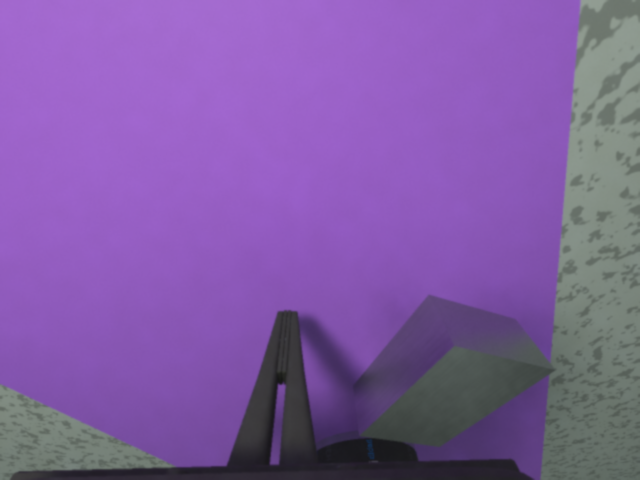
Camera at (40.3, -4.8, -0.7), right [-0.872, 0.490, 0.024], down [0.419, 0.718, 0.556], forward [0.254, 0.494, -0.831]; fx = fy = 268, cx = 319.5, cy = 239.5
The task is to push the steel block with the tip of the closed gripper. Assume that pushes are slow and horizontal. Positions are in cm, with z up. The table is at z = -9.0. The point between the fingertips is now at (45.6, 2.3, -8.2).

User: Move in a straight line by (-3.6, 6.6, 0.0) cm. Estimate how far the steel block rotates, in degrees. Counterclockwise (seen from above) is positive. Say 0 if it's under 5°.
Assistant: 0
